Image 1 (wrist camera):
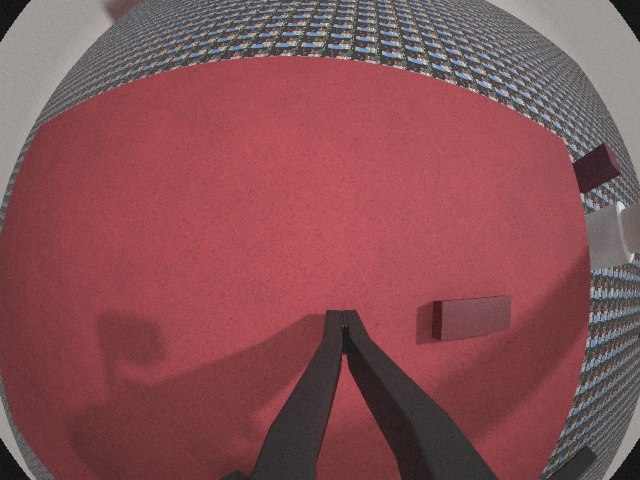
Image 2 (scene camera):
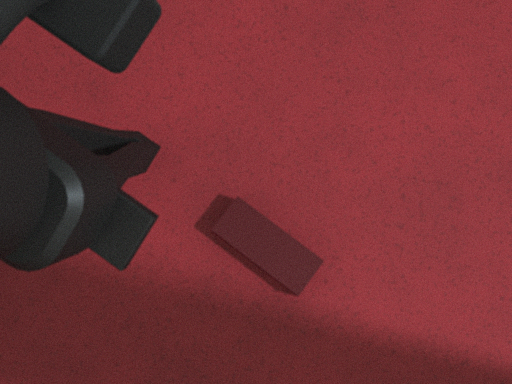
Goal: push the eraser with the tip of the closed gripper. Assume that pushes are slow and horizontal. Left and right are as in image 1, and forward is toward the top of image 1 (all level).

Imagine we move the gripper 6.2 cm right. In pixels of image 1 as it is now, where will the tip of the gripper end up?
(447, 316)

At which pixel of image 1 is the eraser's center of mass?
(474, 316)

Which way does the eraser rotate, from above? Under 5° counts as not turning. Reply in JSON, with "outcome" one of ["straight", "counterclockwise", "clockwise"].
{"outcome": "straight"}

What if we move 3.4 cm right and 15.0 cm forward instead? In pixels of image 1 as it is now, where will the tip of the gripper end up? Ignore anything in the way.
(381, 100)

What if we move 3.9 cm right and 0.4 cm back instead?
(412, 327)

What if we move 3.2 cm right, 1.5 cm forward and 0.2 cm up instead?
(400, 293)
